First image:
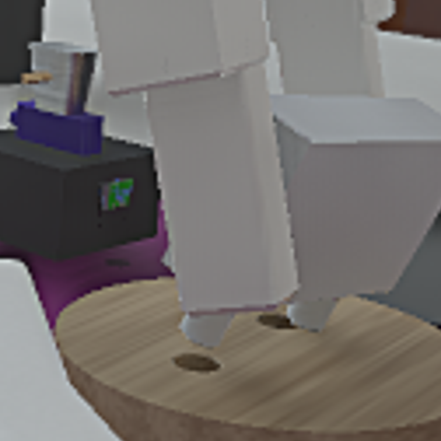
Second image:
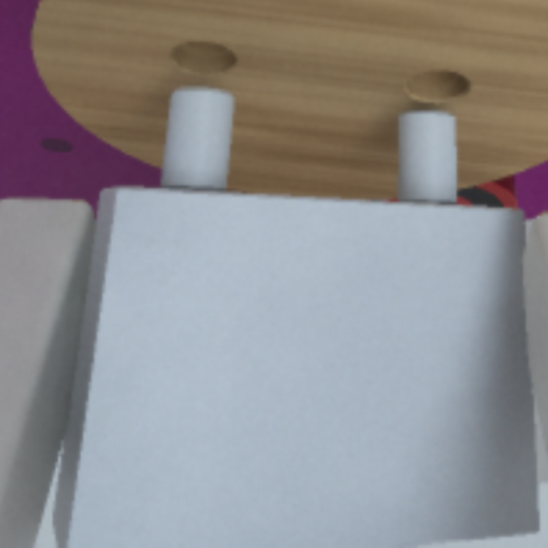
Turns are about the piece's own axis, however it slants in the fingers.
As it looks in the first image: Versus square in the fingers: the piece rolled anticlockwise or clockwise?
clockwise
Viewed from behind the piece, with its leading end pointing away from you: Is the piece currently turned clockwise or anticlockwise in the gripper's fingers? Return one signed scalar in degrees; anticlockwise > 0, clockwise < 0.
-20.4
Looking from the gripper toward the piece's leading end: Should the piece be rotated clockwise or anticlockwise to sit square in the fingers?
anticlockwise
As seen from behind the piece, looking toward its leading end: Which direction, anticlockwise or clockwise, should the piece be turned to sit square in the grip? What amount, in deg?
anticlockwise, 20.4°
